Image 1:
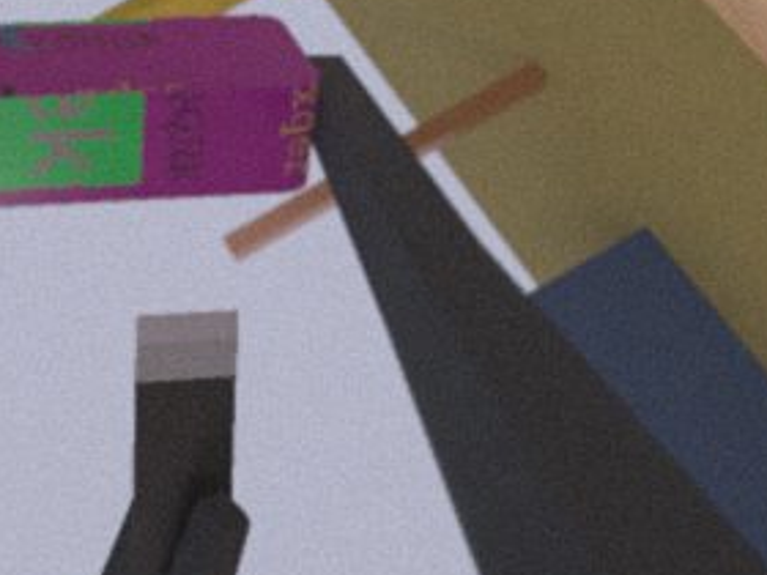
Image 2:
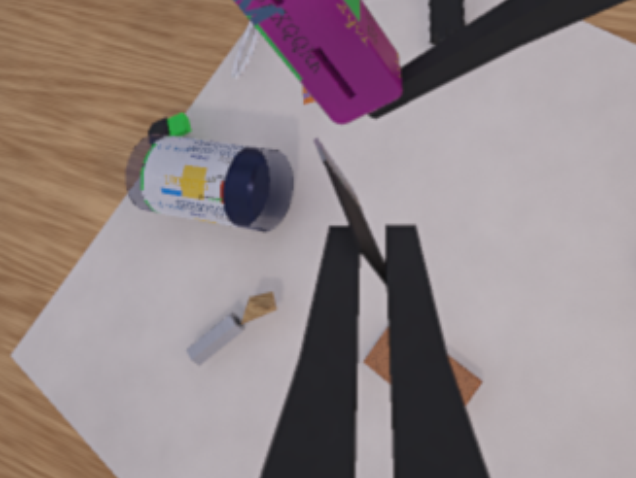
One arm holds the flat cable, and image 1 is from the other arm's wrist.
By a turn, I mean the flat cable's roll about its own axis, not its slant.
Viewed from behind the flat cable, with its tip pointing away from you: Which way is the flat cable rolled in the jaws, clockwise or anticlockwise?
Anticlockwise
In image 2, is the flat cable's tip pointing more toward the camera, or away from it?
Away
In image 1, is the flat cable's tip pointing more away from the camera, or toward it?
Toward
